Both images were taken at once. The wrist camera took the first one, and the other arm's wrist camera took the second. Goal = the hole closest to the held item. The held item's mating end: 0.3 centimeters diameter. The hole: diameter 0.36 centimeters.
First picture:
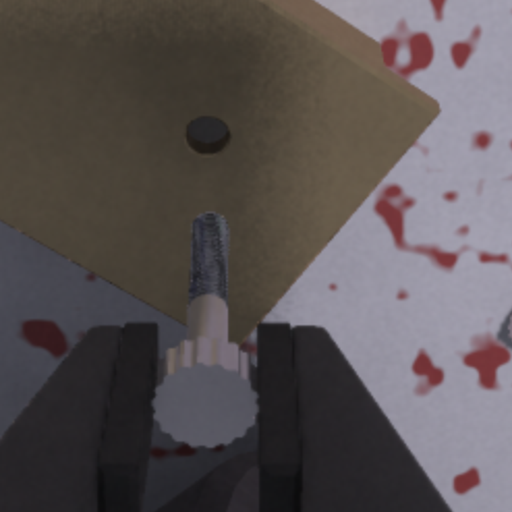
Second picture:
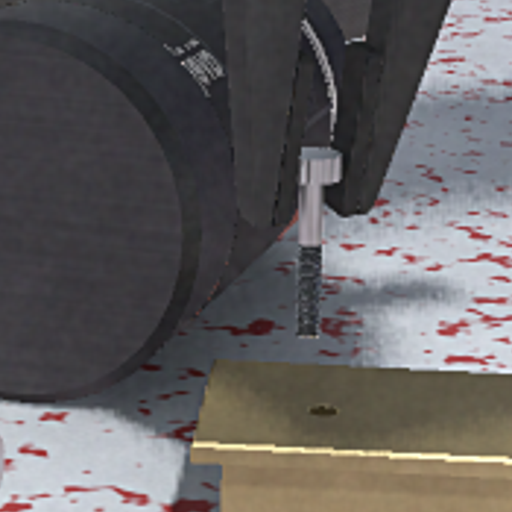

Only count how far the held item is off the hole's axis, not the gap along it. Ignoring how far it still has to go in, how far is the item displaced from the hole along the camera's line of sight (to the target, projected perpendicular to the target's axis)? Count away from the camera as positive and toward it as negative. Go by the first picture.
+3.6 mm
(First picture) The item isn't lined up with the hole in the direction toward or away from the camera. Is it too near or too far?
Too far
